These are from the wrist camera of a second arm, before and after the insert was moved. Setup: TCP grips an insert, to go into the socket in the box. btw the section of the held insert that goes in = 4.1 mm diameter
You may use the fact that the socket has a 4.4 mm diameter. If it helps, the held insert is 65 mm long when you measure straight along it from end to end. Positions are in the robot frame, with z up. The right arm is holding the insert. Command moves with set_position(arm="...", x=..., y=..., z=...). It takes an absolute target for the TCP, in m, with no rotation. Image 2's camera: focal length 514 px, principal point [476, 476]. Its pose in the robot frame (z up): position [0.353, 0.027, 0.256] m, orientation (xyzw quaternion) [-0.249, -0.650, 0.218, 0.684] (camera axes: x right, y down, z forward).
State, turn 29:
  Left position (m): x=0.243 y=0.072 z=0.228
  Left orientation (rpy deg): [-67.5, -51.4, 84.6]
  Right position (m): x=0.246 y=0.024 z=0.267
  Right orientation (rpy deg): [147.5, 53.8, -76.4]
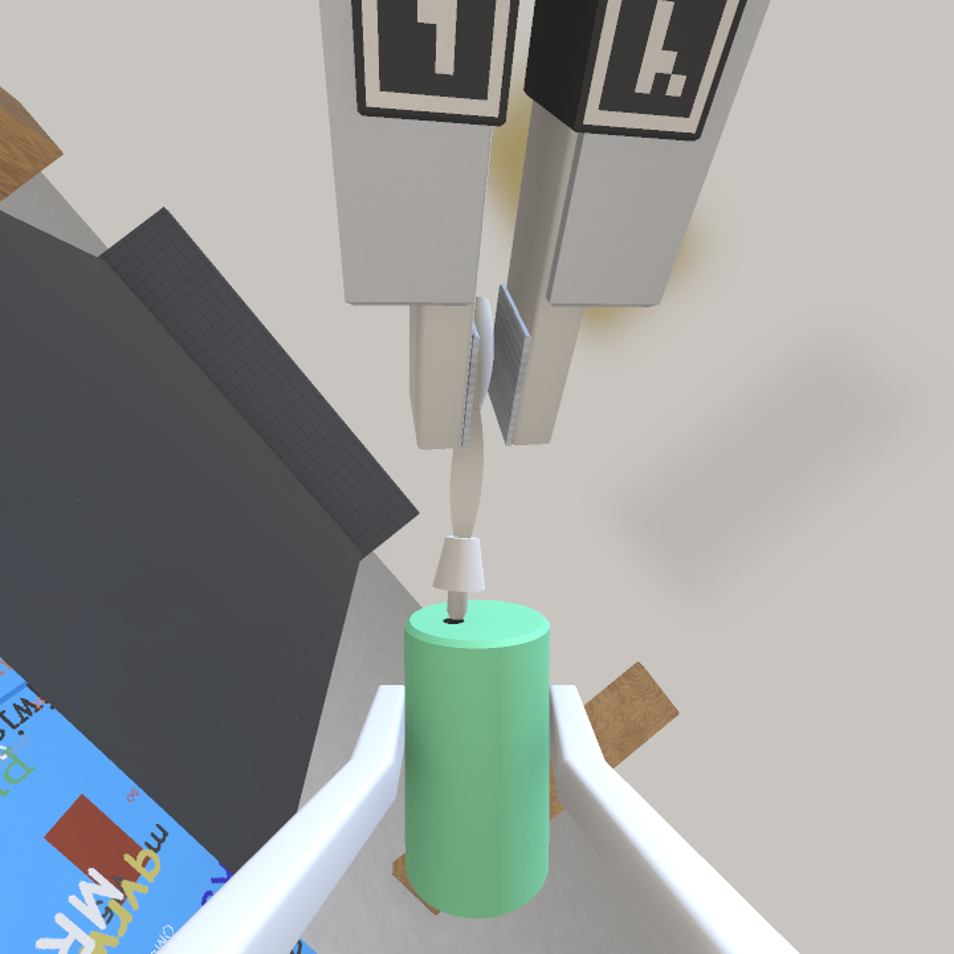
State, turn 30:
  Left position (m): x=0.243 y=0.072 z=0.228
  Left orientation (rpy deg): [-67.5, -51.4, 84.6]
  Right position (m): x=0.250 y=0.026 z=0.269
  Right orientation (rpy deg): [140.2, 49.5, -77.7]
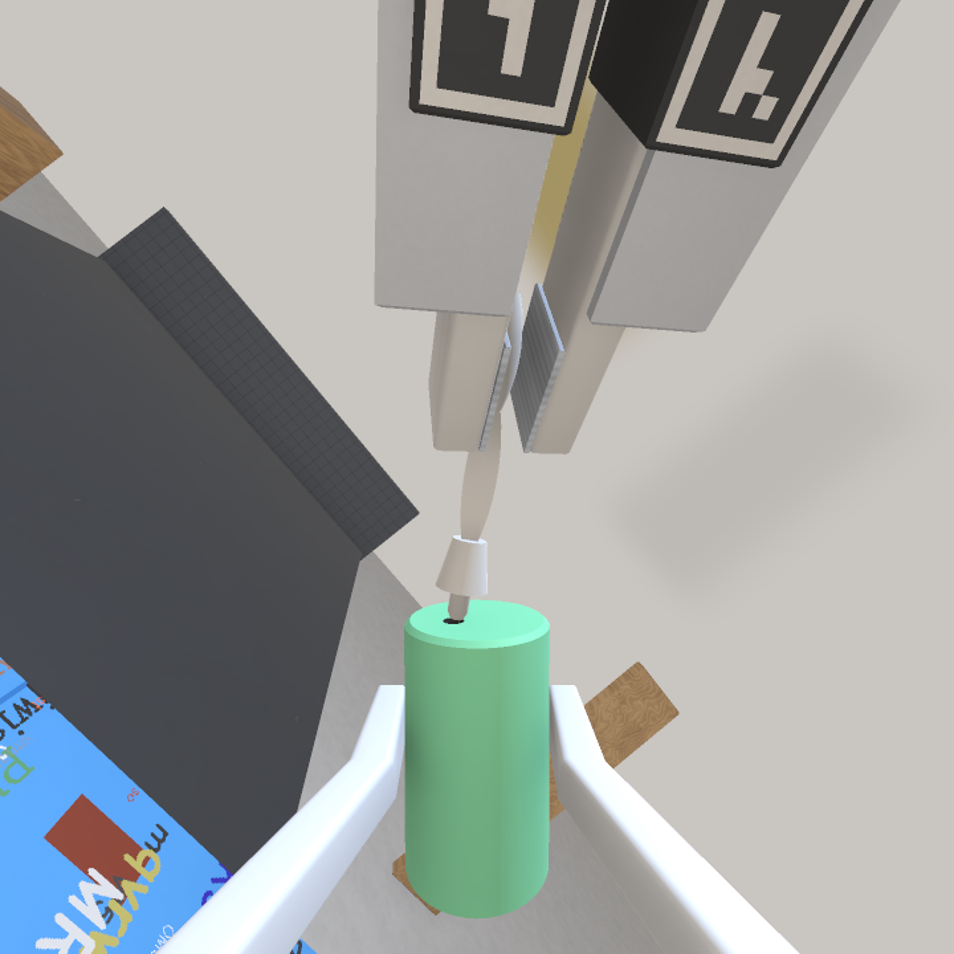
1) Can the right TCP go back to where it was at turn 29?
set_position(arm="right", x=0.246, y=0.024, z=0.267)
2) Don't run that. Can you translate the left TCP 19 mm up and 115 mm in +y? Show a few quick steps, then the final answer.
Now at x=0.243 y=0.072 z=0.228
Move by x=0.000 y=0.115 z=0.019
x: 0.243 + 0.000 = 0.243
y: 0.072 + 0.115 = 0.187
z: 0.228 + 0.019 = 0.247
Answer: set_position(arm="left", x=0.243, y=0.187, z=0.247)
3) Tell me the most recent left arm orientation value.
[-67.5, -51.4, 84.6]
